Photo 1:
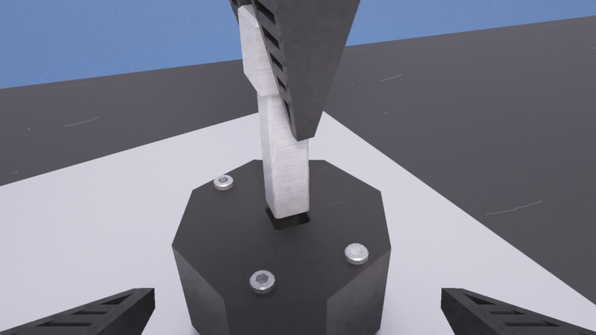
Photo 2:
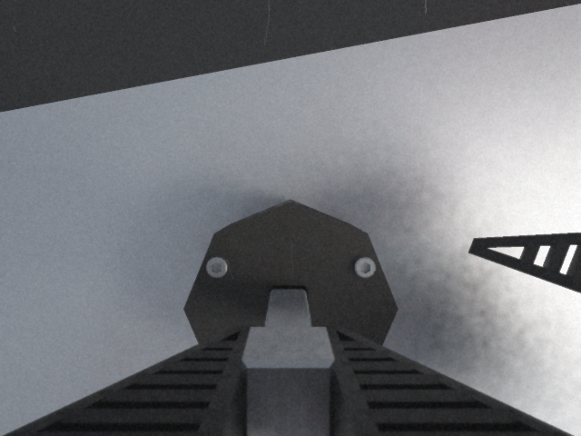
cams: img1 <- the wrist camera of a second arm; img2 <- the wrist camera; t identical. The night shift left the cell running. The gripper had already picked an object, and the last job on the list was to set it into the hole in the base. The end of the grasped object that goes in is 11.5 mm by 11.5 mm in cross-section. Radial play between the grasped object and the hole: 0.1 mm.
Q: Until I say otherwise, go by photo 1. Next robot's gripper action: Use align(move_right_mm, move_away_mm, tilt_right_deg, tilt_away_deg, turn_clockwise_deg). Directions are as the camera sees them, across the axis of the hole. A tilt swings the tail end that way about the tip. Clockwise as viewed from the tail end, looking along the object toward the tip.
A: align(0.0, -0.1, 0, 0, 0)
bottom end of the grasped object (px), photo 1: (287, 203)
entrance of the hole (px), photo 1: (287, 213)
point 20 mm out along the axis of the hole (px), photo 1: (285, 162)
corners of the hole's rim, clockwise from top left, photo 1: (264, 207), (298, 198), (311, 220), (275, 229)
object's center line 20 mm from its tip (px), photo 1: (284, 151)
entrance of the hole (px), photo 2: (288, 303)
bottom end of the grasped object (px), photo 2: (288, 307)
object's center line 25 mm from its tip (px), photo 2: (288, 334)
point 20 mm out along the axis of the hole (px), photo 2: (288, 323)
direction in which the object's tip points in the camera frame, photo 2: [0.00, -0.06, 1.00]
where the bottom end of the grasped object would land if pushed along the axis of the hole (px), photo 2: (288, 303)
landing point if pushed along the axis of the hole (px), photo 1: (287, 213)
